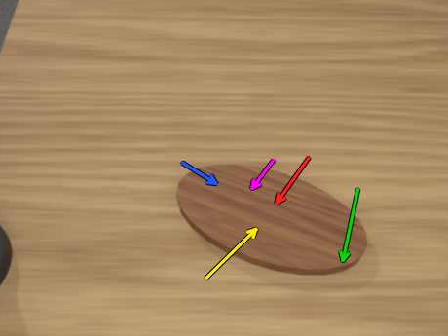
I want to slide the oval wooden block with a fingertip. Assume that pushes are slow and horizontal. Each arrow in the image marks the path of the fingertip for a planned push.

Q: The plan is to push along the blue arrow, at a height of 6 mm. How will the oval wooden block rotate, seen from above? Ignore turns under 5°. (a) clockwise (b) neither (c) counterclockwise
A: b
